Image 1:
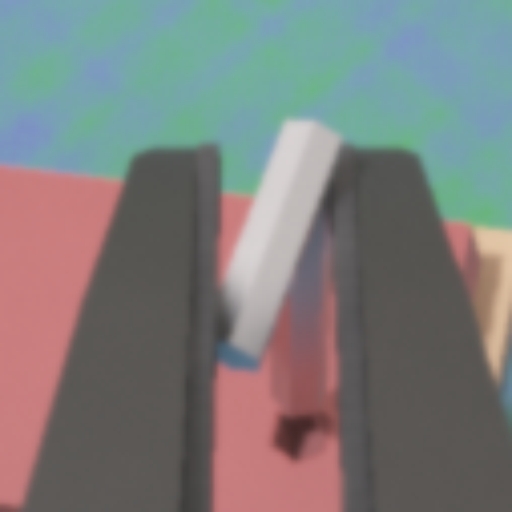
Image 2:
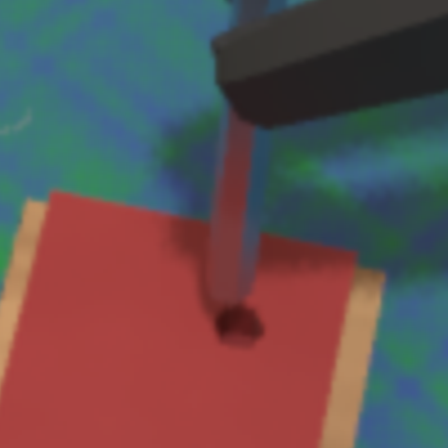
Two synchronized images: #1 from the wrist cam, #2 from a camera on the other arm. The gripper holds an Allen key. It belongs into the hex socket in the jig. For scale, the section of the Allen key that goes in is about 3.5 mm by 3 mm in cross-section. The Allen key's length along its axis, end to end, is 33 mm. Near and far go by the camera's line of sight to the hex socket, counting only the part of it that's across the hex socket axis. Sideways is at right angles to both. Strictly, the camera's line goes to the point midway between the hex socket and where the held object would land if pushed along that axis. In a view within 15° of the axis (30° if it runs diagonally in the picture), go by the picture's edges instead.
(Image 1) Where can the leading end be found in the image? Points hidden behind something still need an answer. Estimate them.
x=299, y=393
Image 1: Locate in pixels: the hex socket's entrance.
x=300, y=432
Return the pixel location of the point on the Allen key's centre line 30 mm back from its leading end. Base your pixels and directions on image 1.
x=302, y=178
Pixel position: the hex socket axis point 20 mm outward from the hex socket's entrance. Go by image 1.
x=238, y=299
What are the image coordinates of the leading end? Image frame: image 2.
x=229, y=288
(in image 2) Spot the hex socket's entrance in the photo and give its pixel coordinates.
x=238, y=324
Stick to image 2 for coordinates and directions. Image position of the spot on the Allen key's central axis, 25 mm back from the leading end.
x=257, y=21
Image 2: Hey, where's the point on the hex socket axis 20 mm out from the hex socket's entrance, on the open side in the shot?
x=257, y=169
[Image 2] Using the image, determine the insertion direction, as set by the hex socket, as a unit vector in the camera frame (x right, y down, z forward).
[-0.12, 0.37, 0.92]
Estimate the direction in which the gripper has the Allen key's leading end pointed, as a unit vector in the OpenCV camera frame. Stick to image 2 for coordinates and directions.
[-0.13, 0.54, 0.83]
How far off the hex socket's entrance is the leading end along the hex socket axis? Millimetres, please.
4.0 mm
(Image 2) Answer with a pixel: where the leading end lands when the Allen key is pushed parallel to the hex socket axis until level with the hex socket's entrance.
x=225, y=316
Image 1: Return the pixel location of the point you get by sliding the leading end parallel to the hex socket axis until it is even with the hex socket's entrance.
x=310, y=417
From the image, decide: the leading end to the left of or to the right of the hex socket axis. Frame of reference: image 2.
Left
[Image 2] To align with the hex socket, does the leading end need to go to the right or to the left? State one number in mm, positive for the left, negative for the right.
-1.0
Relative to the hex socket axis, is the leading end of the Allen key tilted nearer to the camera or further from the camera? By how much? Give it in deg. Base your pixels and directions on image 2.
Nearer, 11°
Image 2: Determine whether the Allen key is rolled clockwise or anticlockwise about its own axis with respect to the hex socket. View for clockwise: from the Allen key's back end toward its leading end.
Clockwise
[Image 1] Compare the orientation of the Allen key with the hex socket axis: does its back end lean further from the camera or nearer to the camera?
Nearer
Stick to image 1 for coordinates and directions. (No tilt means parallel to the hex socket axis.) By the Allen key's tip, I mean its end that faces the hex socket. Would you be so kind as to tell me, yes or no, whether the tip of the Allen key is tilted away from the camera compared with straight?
Yes
